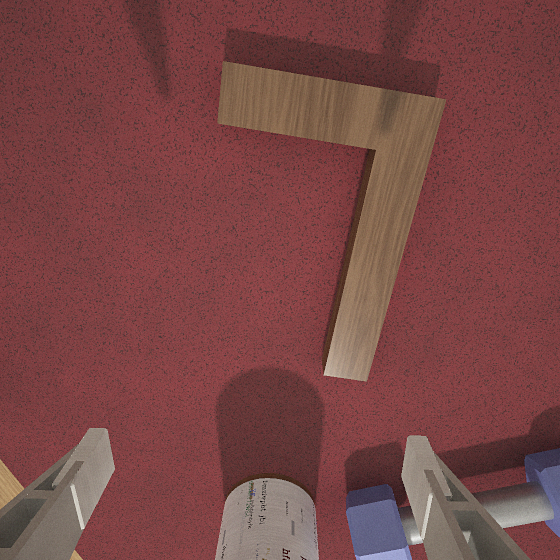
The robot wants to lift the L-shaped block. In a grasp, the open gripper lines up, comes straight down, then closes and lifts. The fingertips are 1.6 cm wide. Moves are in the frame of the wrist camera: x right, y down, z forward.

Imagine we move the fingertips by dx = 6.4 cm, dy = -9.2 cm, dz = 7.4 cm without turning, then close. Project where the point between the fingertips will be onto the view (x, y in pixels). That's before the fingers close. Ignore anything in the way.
(384, 220)

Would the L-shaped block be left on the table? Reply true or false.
true
